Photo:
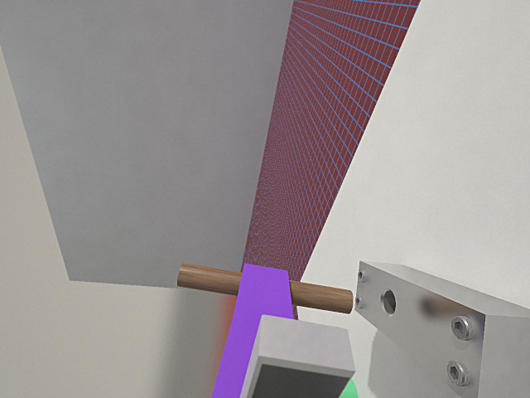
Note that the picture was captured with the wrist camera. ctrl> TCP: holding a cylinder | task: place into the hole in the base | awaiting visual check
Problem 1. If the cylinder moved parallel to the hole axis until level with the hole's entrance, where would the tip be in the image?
[388, 304]
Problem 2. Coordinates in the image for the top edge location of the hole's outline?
[387, 290]
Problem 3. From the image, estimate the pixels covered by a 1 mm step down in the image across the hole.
2.9
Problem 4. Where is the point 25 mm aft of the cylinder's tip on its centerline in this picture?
[280, 290]
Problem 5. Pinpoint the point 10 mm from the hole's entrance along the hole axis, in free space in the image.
[362, 300]
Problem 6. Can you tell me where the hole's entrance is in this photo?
[387, 302]
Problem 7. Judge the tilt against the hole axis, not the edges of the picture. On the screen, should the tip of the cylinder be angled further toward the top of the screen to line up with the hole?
Yes
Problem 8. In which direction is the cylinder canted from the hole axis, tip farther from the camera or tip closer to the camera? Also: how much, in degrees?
5° closer
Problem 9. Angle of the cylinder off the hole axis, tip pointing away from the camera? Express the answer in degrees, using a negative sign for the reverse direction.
-5
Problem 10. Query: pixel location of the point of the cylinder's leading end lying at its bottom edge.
[348, 314]
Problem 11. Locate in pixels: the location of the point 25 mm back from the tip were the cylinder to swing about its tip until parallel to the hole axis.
[281, 297]
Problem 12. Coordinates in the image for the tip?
[349, 301]
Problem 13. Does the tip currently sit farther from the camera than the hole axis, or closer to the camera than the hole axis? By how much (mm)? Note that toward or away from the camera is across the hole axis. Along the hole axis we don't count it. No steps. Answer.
0.6 mm closer
